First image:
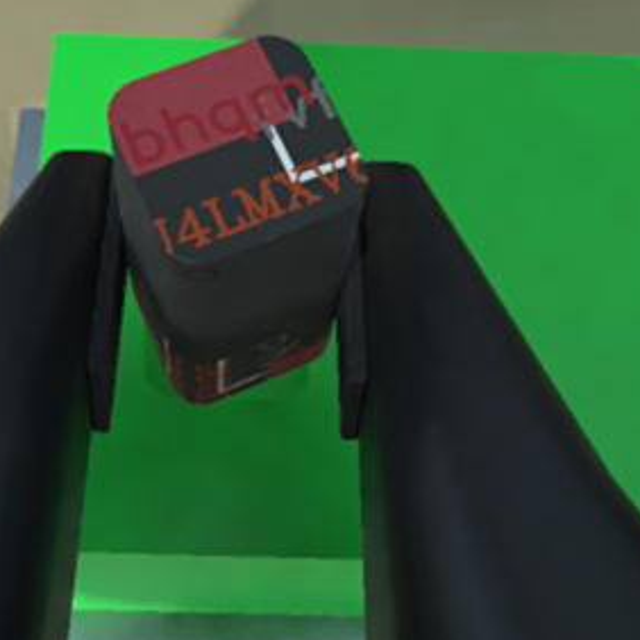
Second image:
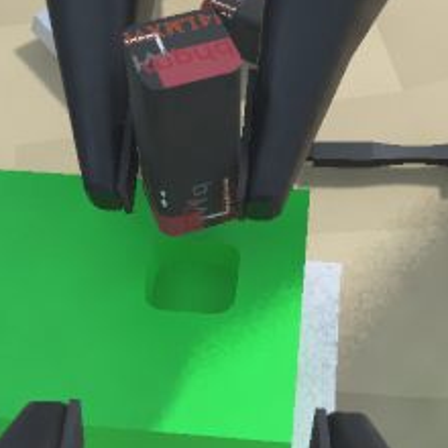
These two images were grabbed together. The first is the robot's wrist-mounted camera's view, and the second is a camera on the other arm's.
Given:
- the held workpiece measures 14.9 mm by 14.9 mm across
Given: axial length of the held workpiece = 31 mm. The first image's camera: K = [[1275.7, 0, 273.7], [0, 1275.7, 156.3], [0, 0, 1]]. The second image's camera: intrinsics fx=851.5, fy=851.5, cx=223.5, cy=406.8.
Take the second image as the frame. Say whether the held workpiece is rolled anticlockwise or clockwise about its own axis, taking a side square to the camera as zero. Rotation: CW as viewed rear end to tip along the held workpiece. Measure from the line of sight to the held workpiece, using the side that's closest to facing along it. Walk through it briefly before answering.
Across its tip, its midline runs from x=150, y=209 to x=231, y=187
Square to the camera, that would run from x=148, y=200 to x=233, y=195
So it's rolled about 15° anticlockwise
=> Anticlockwise
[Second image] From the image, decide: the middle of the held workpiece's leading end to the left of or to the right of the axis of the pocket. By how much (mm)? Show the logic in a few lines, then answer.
Tip at x=191, y=198, pocket at x=192, y=275
Gap along the axis ≈ 15.3 mm
Pushed straight in, it lands at x=195, y=254
Its miss has a component of 3.9 px to the right
Scale that way ≈ 5.25 px/mm
Offset = 3.9 / 5.25 = 0.7 mm
=> Right, 0.7 mm
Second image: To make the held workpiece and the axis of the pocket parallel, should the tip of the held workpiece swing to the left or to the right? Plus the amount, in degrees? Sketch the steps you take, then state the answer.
Tip at x=191, y=198
30 mm back along its center line: x=181, y=52
If it were straight, that would be at x=181, y=52
The difference has a component of 0.0 px to the right
At about 6.86 px/mm, that's 0.0 / 6.86 = 0.0 mm
Its rear end leans asin(0.0 / 30) = 0° that way
=> 0°
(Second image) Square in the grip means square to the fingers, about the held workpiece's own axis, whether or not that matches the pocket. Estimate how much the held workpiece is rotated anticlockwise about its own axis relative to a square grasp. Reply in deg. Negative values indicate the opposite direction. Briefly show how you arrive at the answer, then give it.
Across its tip, its midline runs from x=150, y=209 to x=231, y=187
Square in the fingers, that would run from x=149, y=195 to x=233, y=201
So it's rolled about 25° anticlockwise
=> +25
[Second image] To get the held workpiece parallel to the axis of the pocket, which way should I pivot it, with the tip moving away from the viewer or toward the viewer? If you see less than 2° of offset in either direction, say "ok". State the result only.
ok
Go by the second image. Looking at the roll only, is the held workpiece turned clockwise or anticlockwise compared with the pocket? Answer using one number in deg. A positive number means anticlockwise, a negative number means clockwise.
+25
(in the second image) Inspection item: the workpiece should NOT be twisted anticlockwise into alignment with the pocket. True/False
True
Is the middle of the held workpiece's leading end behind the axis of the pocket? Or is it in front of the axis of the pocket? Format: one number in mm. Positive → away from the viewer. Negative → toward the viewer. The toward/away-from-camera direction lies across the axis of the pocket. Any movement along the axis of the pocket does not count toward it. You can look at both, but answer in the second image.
+5.0
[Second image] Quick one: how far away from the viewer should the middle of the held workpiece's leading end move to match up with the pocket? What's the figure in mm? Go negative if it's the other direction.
-5.0
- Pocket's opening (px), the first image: x=228, y=317
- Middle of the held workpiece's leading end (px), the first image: x=230, y=308
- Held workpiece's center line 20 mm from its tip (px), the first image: x=233, y=212
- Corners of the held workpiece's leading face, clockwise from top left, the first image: x=121, y=268, x=272, y=210, x=341, y=350, x=184, y=415
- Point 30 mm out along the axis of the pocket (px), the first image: x=232, y=184
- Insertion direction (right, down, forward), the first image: [-0.04, 0.47, 0.88]
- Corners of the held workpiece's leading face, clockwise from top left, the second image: x=138, y=179, x=217, y=158, x=245, y=217, x=163, y=240
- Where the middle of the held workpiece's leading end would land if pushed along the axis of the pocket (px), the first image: x=228, y=364
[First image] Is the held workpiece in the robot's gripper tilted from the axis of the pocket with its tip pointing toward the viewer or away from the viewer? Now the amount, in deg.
0°
